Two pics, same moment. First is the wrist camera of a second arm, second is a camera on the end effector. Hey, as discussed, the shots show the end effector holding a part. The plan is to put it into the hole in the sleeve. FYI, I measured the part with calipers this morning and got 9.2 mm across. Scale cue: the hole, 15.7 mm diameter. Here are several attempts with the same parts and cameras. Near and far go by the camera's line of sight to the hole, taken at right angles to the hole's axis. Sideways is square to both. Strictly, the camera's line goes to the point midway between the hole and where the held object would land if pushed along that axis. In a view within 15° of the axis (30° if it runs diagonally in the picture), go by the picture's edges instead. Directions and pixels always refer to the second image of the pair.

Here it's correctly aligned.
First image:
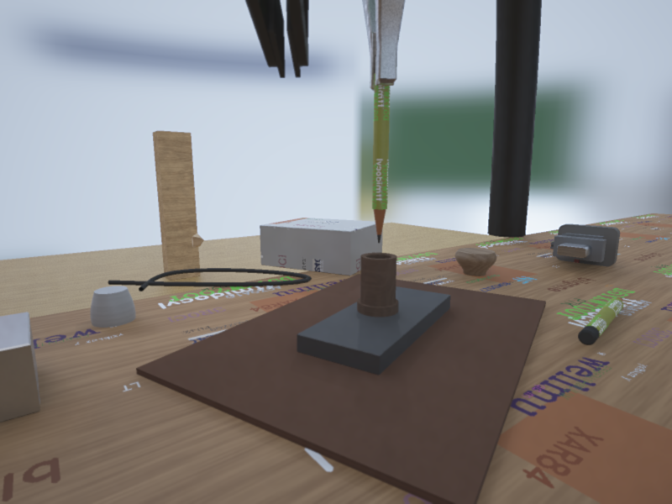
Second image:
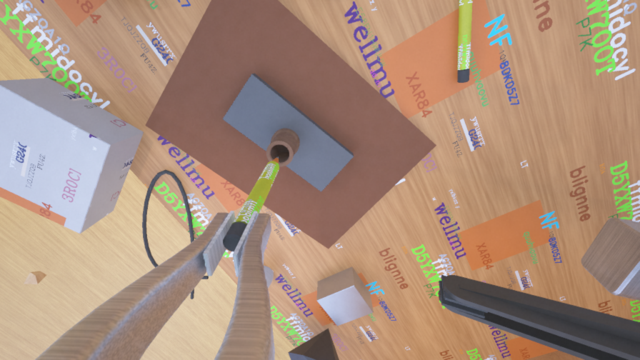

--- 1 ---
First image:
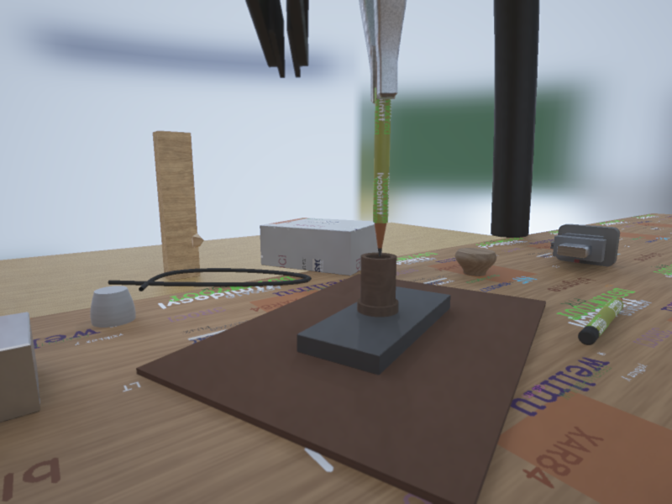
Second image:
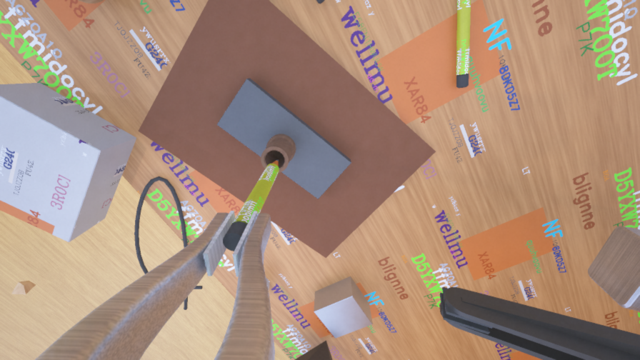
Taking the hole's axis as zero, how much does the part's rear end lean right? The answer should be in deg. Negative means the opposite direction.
0

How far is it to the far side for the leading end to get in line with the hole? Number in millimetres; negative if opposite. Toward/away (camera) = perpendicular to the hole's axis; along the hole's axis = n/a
1

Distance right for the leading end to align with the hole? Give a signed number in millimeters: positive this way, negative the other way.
-2
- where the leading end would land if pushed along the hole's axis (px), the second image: (277, 160)
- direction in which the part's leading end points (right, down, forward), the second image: [0.02, -0.39, 0.92]

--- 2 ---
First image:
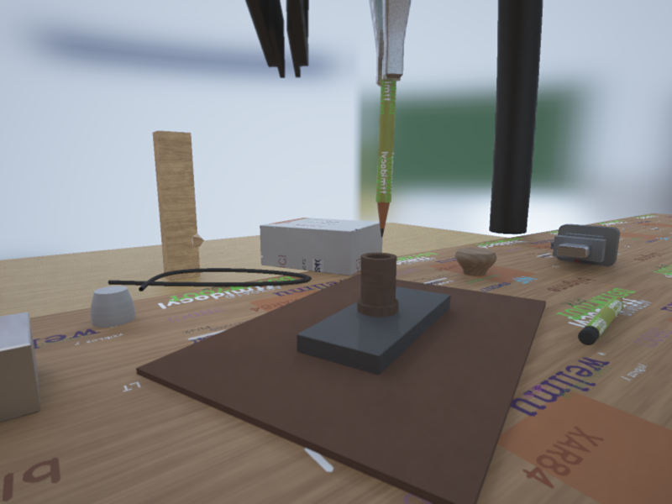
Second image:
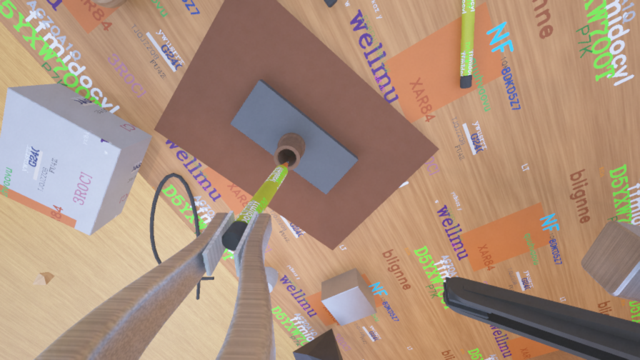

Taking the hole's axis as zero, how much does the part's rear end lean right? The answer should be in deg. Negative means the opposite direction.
-5

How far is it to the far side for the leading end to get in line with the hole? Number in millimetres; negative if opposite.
2

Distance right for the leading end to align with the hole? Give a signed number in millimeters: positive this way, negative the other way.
-2

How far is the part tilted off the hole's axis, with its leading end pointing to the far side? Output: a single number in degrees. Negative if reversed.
0
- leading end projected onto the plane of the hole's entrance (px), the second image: (289, 157)
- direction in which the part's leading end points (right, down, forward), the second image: [0.10, -0.37, 0.92]

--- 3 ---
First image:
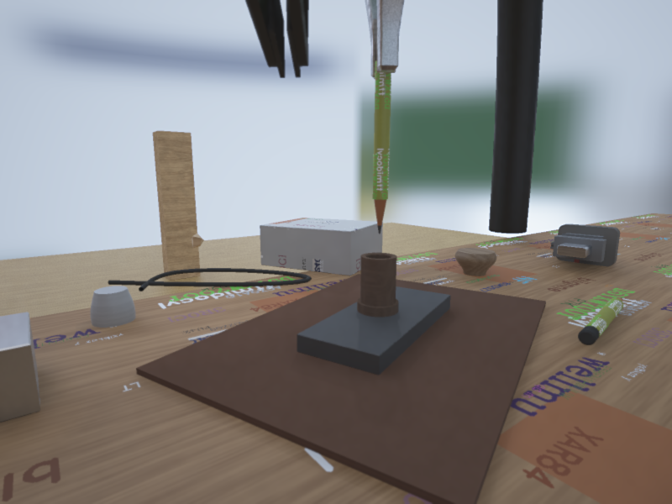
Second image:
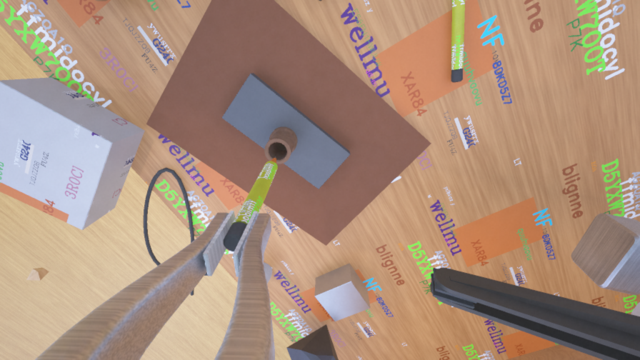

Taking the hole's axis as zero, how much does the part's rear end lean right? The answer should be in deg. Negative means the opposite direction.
1

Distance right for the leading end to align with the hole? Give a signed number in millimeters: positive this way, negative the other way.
-1

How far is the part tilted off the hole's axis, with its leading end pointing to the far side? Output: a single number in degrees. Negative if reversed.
1
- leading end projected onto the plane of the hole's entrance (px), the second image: (278, 151)
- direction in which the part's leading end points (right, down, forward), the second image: [0.01, -0.41, 0.91]

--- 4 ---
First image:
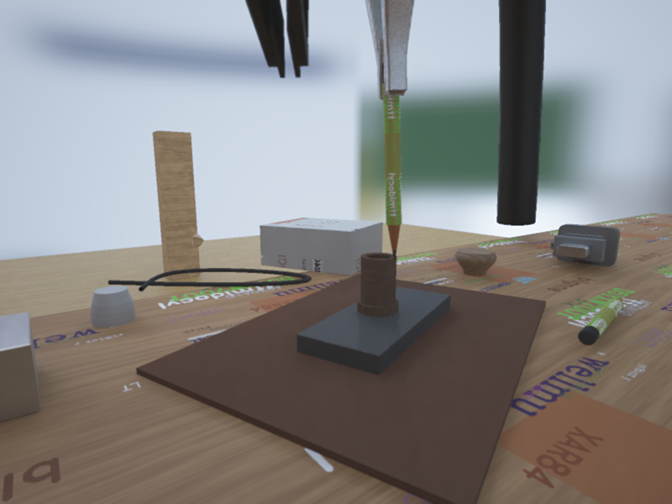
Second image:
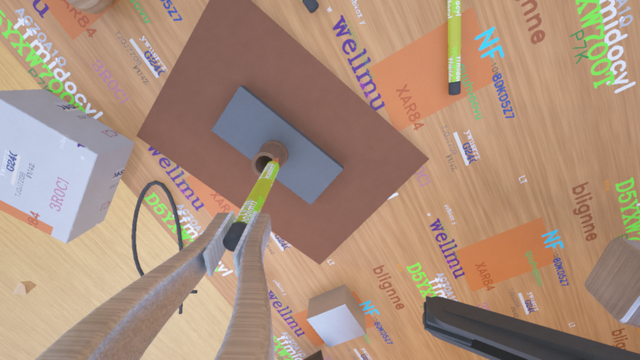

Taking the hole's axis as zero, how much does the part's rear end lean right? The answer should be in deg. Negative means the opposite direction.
2

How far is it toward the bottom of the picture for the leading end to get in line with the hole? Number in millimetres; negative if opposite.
7

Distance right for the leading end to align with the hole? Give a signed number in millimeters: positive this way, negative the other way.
-11

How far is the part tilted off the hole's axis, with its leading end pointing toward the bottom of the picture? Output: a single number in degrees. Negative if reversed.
-3
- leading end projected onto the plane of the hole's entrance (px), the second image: (278, 157)
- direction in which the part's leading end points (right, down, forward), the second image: [0.03, -0.41, 0.91]

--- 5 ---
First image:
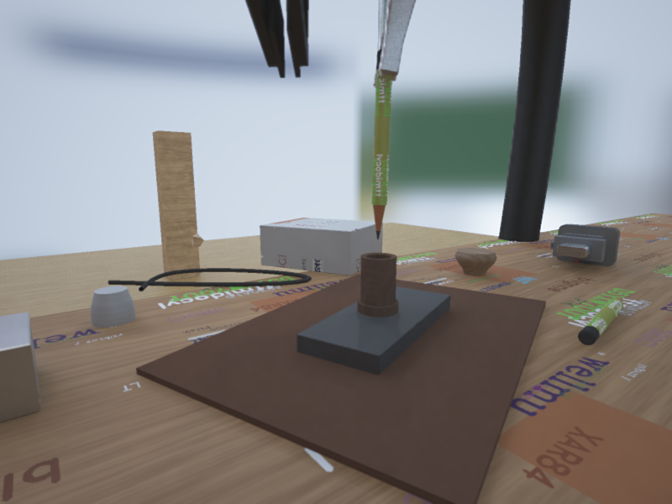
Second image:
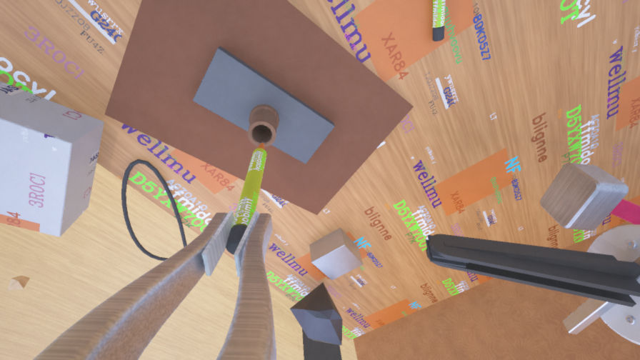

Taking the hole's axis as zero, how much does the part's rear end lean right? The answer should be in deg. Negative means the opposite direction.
-2

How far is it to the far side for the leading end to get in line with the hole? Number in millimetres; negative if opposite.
-1

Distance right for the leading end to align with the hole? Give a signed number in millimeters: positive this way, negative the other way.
-2

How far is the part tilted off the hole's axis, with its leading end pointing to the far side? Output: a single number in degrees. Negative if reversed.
1
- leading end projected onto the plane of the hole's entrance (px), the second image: (263, 135)
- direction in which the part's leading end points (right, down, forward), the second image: [-0.08, -0.54, 0.84]
